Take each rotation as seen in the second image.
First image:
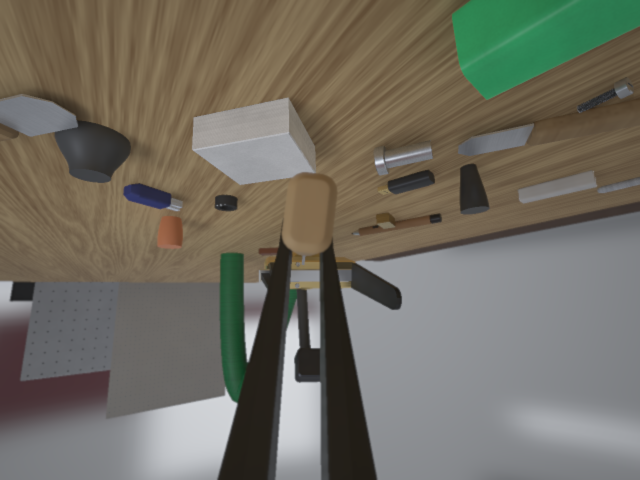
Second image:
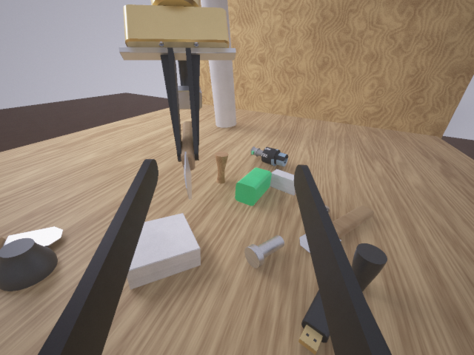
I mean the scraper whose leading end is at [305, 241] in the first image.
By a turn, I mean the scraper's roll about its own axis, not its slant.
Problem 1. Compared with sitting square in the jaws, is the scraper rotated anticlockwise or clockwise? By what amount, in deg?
5° anticlockwise
